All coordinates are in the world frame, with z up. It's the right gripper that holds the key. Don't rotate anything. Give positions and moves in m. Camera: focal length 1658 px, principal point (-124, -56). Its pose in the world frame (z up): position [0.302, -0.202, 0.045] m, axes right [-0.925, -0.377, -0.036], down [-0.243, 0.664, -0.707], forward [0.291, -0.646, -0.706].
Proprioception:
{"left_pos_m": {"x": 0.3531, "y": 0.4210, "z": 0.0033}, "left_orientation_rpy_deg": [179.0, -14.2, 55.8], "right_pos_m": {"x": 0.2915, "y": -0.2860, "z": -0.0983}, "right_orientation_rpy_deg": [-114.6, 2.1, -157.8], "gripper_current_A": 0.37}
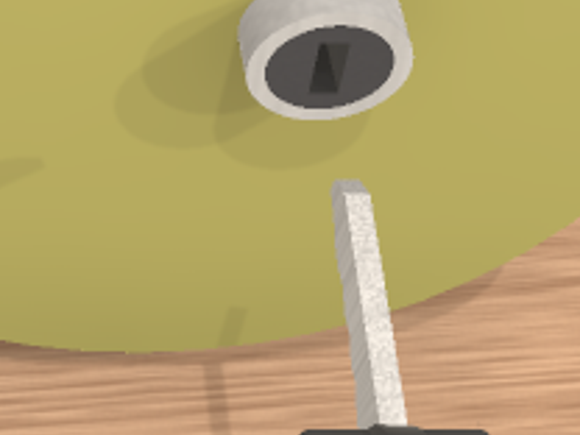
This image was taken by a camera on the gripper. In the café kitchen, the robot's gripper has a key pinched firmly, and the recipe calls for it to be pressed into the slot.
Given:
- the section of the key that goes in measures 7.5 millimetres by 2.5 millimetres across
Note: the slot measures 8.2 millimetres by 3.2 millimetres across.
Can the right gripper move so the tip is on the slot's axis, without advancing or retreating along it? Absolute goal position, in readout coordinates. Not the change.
{"x": 0.2917, "y": -0.2859, "z": -0.0938}
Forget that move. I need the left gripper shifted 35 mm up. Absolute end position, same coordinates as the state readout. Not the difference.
{"x": 0.3531, "y": 0.4210, "z": 0.0383}
